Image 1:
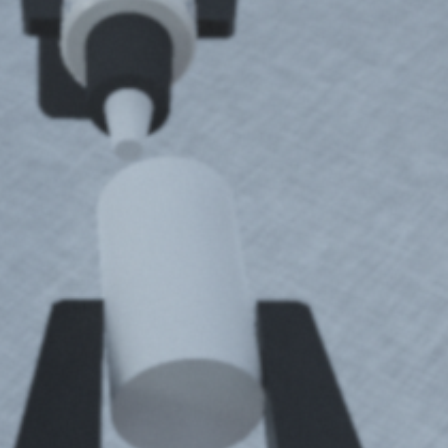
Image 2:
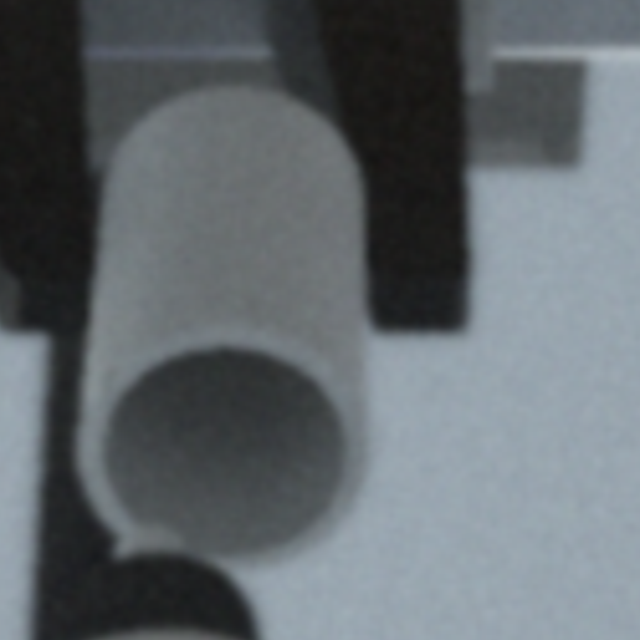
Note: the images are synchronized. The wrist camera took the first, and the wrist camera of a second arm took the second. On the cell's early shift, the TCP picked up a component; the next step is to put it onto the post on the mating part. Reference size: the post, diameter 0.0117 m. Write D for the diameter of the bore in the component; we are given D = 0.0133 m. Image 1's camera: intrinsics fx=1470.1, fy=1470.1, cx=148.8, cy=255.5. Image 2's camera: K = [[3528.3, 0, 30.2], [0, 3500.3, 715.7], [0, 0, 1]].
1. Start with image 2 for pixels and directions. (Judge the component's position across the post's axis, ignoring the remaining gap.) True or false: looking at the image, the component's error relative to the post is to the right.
True
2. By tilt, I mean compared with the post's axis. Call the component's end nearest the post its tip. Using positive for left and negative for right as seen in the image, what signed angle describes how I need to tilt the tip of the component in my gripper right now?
-4°
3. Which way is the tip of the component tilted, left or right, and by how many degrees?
Left, 4 degrees
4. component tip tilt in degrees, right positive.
-4
